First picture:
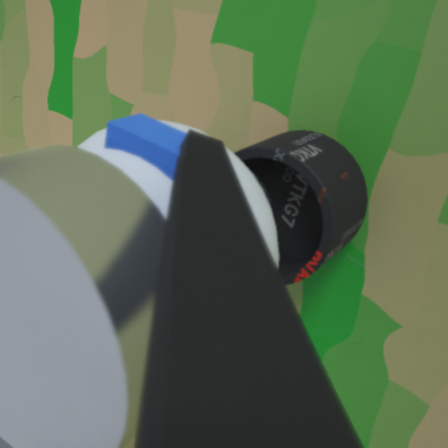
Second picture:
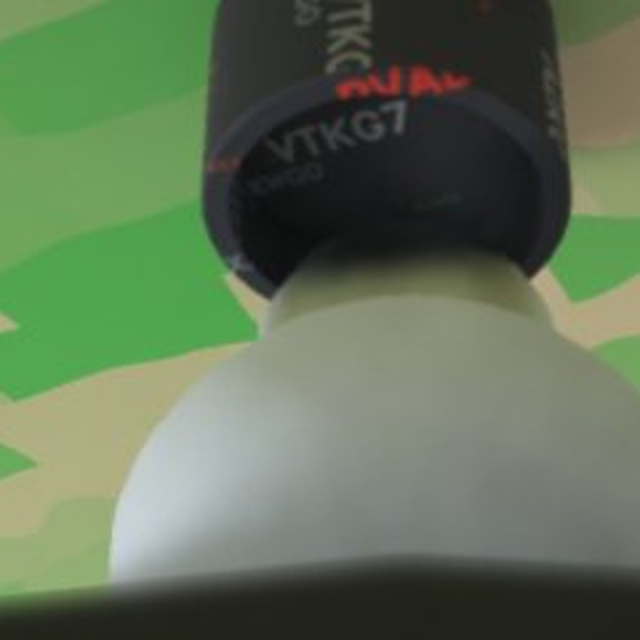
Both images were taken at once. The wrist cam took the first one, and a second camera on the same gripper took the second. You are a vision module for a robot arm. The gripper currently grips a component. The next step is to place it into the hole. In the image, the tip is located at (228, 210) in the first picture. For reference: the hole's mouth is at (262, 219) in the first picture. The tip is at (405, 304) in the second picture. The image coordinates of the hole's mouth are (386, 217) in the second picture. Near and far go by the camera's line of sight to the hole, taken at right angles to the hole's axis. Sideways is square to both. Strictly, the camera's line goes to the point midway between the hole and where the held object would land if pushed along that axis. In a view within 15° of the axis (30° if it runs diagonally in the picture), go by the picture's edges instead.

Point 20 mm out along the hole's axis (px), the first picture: (223, 242)
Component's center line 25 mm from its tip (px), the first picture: (173, 239)
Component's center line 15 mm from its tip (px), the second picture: (408, 419)
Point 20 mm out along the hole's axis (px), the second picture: (389, 372)
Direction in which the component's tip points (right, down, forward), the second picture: [-0.02, -0.89, 0.45]
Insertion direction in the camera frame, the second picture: [-0.02, -0.89, 0.45]
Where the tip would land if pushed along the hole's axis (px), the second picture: (404, 267)
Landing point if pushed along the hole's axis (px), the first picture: (238, 204)
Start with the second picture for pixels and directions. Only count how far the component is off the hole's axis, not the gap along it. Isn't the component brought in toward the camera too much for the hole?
No
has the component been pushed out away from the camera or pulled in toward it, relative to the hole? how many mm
pushed out away from the camera, 7.8 mm
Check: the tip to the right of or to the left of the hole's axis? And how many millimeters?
1.8 mm right
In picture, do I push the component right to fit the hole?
No
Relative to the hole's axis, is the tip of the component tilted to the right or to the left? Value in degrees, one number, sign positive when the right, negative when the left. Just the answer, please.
0
